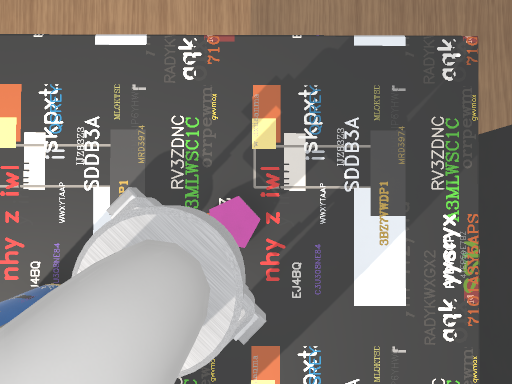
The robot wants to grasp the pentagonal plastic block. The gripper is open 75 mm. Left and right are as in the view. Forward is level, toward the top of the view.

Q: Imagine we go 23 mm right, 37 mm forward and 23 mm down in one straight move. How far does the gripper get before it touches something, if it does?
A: All the way
